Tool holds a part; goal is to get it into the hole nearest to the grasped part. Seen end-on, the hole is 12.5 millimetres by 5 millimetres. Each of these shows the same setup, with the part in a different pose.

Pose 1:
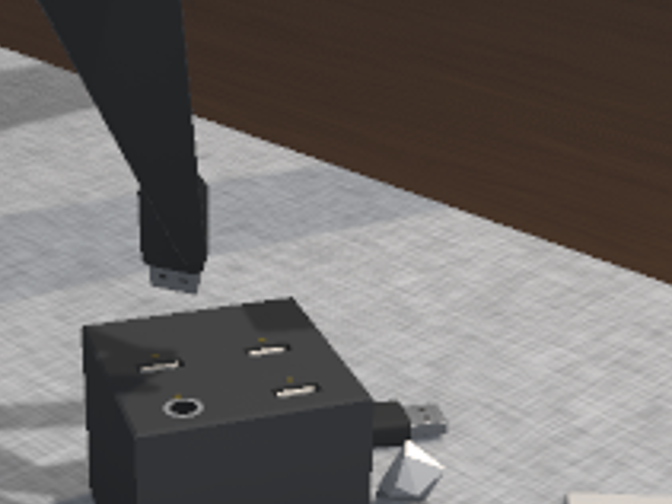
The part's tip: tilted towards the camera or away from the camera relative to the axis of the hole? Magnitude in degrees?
Away, 32°
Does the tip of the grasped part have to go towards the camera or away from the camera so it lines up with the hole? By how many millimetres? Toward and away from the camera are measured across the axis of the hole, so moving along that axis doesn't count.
Towards, 1 mm
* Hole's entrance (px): x=159, y=365

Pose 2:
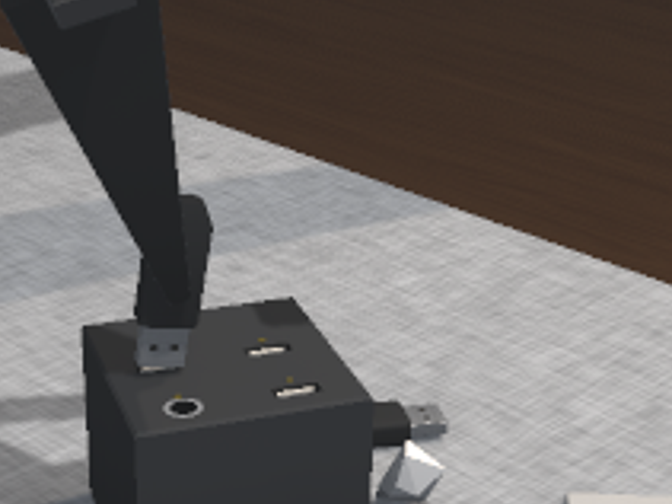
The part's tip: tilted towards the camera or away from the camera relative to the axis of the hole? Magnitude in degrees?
0°
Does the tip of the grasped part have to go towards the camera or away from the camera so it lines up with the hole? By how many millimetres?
Away, 4 mm
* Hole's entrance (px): x=159, y=365
